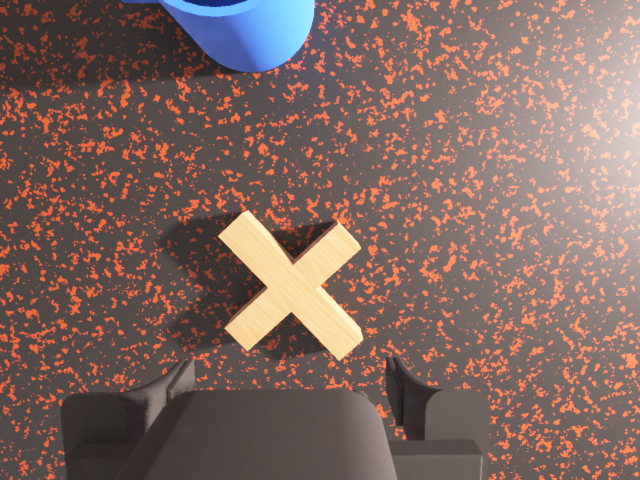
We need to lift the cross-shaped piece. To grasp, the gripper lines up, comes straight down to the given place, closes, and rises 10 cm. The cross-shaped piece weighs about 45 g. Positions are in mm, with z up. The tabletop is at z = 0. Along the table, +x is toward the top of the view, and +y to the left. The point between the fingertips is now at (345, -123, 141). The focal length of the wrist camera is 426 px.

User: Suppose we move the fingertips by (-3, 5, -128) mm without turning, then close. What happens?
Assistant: It's held firmly, and lifts cleanly.

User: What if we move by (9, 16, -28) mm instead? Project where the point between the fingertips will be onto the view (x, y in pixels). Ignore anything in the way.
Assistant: (253, 319)

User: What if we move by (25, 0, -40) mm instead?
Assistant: (296, 269)

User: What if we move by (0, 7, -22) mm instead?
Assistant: (276, 347)

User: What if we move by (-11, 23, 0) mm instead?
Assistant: (218, 404)

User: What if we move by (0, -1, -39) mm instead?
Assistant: (298, 330)

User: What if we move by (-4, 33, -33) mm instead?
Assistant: (213, 344)

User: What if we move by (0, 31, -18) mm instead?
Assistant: (208, 351)

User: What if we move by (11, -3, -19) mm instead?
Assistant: (301, 322)
